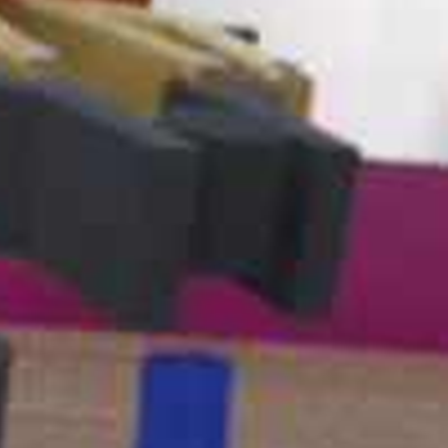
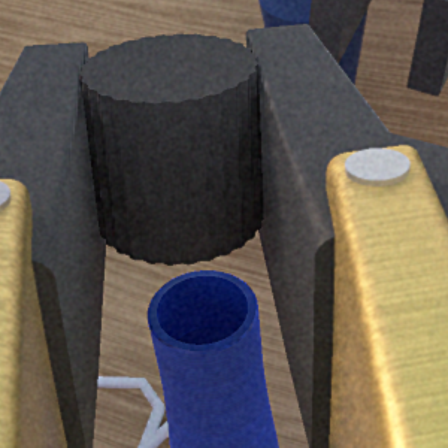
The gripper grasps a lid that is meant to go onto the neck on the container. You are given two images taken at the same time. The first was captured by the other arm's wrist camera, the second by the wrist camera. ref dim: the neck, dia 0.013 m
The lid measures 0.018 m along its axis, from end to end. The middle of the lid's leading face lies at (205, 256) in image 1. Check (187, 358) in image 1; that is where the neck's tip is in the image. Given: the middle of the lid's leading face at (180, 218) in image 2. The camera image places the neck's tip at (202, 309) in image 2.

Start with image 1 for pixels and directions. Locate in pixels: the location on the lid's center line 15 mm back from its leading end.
(220, 147)
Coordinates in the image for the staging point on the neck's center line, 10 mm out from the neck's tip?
(192, 286)
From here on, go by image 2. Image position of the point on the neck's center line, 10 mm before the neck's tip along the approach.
(193, 253)
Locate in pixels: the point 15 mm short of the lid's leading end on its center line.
(170, 93)
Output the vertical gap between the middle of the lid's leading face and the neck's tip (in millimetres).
14 mm
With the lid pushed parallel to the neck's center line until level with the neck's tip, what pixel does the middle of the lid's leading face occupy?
(194, 301)
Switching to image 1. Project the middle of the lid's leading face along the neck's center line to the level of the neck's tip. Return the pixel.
(197, 360)
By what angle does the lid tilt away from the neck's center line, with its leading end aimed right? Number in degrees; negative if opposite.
-4
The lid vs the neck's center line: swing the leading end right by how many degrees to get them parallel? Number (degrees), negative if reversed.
4
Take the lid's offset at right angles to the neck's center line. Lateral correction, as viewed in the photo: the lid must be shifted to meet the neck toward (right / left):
Left
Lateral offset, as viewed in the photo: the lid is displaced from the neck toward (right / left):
Right
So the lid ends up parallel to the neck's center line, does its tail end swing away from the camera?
Yes
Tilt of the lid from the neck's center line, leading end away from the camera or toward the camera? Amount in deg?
Away, 12°
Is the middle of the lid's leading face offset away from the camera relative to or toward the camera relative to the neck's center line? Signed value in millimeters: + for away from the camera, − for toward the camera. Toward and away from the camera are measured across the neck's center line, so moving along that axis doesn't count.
-1
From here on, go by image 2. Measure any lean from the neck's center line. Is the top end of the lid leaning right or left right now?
Right
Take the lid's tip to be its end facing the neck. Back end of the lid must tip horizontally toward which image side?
Left
